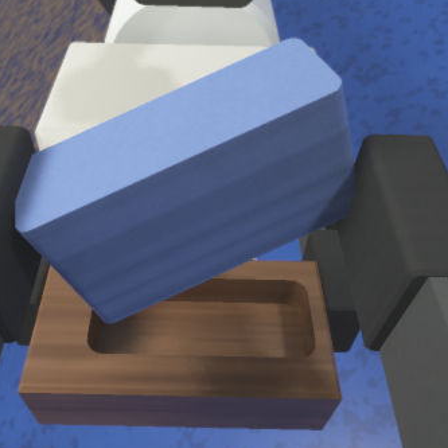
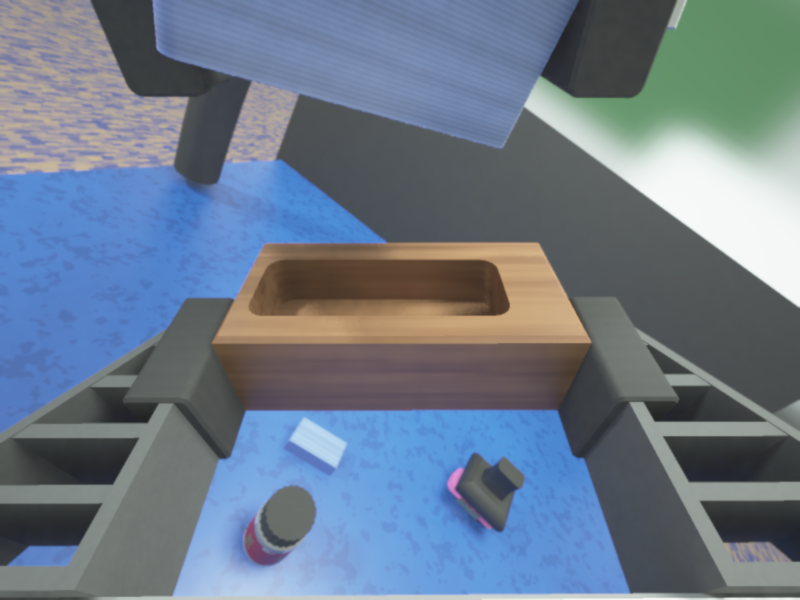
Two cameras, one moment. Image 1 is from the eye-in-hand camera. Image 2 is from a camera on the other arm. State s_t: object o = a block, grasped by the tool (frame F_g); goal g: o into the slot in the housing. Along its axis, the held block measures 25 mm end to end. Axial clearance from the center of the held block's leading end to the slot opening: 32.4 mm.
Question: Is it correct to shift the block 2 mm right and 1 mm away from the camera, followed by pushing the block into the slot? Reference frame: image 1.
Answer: Not yet. That move goes the wrong way. Swing the block's back end 19° right, pivoting on its leading end. Turn it 18° clockwise, as seen from its back end. Shift the block 2 mm left and 1 mm away from the camera. Then push it straight in.
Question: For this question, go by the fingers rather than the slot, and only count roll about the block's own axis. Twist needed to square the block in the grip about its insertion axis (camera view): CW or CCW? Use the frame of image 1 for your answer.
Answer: CW
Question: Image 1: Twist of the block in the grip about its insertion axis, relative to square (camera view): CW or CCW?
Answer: CCW
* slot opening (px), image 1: (201, 314)
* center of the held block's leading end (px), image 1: (219, 233)
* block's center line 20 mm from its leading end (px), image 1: (179, 151)
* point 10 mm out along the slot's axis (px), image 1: (202, 291)
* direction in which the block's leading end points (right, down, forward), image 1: [0.31, 0.69, 0.65]
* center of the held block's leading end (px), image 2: (356, 92)
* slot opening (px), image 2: (381, 285)
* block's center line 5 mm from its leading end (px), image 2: (366, 51)
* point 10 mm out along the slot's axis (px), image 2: (378, 240)
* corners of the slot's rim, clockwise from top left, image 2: (270, 259), (494, 259), (514, 315), (243, 316)
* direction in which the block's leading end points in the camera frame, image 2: [-0.33, 0.70, 0.63]
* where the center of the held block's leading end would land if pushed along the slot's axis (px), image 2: (370, 280)
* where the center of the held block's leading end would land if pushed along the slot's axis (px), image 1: (212, 322)
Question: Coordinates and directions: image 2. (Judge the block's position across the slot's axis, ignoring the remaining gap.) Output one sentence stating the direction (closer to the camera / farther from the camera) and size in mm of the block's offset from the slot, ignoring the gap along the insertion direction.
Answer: The block is 2 mm farther from the camera.
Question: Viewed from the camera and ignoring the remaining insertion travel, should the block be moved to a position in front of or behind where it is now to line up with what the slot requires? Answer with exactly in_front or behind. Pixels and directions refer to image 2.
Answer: in_front
